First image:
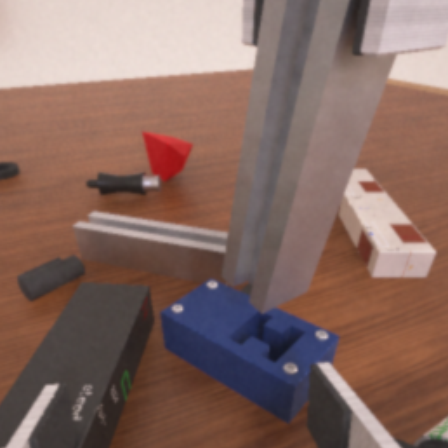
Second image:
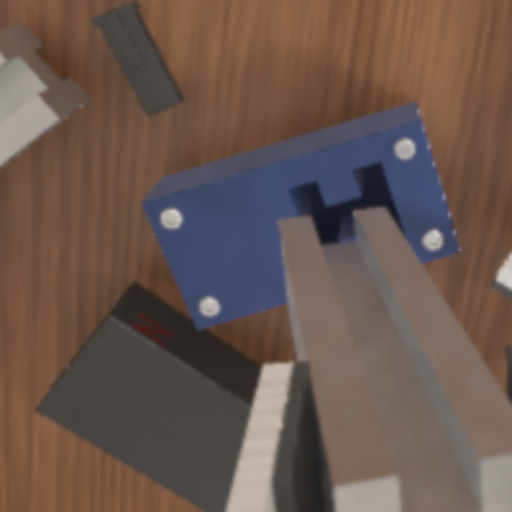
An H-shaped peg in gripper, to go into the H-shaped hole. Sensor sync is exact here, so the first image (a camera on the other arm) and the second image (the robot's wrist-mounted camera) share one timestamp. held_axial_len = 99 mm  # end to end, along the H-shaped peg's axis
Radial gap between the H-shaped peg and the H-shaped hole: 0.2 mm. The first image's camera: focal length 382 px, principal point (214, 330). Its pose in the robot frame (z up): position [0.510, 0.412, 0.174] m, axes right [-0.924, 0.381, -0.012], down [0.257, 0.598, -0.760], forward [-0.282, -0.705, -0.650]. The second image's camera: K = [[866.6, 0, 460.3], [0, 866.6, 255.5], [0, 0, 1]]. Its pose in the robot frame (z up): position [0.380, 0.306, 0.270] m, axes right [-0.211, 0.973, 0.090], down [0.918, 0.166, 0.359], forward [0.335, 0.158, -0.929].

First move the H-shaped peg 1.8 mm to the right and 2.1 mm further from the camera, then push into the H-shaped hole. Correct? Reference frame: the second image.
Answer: No. That move goes the wrong way. Tilt the H-shaped peg's rear end 9 degrees to the left and 3 degrees further from the camera, pivoting on its tip. Roll it 13 degrees anticlockwise, as seen from its rear end. Move the H-shaped peg 1.8 mm to the right and 2.1 mm nearer to the camera. Then slide it straight in.
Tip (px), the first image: (264, 283)
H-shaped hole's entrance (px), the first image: (266, 334)
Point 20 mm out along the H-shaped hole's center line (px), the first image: (270, 294)
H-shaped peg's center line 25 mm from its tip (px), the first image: (280, 223)
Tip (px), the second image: (337, 263)
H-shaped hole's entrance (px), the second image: (349, 219)
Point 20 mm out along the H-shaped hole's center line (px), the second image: (347, 248)
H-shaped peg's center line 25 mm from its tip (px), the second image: (353, 306)
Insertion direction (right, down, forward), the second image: [-0.09, -0.36, 0.93]
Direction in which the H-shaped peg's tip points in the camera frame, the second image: [-0.25, -0.32, 0.91]
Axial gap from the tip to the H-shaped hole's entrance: 24.1 mm
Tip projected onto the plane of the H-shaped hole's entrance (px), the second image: (341, 226)
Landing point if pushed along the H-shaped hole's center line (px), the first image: (260, 333)
